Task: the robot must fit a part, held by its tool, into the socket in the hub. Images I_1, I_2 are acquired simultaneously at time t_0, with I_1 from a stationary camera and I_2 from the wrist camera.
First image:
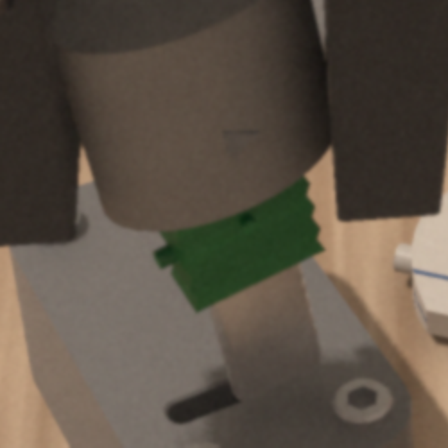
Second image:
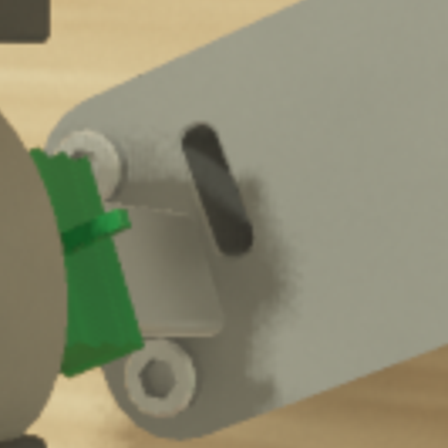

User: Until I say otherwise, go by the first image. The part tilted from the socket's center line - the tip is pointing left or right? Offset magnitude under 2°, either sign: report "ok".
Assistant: Right
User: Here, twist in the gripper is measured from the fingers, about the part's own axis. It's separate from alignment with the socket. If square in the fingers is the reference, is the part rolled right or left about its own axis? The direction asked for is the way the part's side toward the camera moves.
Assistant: Right
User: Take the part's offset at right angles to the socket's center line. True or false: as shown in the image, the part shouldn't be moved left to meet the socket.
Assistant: False
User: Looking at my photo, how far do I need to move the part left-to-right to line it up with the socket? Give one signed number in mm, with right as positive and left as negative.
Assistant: -6.4 mm
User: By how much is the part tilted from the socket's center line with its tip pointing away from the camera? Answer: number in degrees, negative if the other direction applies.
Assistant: 3
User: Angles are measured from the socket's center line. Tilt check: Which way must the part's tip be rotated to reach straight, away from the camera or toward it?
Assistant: The tip must be rotated 3° toward the camera.
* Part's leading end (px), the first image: [278, 376]
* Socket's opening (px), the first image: [217, 396]
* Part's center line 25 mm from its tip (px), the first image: [233, 207]
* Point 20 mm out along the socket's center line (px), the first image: [201, 254]
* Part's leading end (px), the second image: [197, 274]
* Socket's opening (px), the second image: [215, 190]
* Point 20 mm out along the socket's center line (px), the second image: [92, 201]
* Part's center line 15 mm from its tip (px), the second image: [95, 267]
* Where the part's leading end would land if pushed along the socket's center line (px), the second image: [210, 272]
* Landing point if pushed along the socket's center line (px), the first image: [280, 392]
